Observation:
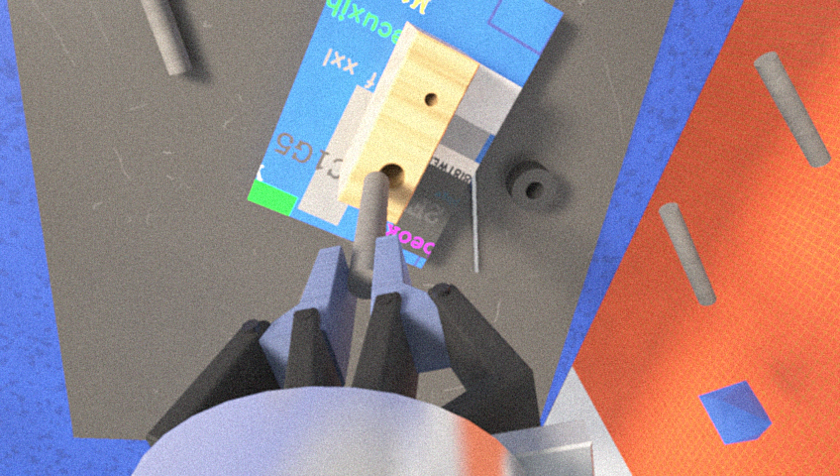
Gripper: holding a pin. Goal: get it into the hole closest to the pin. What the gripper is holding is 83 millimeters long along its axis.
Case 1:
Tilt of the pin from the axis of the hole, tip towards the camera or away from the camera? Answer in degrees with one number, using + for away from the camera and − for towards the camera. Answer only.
-3
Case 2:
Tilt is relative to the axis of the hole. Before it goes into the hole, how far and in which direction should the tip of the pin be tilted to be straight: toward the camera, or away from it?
3° away from the camera
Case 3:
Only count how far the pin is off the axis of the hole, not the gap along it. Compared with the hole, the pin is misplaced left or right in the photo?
Left
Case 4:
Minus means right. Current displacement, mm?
7.7 mm
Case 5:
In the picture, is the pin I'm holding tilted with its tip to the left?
No
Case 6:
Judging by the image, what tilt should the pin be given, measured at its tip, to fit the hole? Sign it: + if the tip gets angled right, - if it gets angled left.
-5°
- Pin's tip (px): (376, 183)
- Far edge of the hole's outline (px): (394, 189)
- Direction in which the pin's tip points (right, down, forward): [-0.03, -0.48, 0.87]
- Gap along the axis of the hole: 4.5 mm
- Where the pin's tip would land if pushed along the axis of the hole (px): (376, 179)
